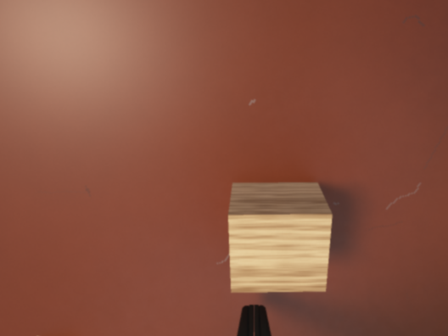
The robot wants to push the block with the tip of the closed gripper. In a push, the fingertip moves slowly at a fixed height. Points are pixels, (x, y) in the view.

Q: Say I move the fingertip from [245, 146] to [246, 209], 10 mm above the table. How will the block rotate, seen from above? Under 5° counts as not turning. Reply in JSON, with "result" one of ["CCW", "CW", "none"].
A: {"result": "CCW"}
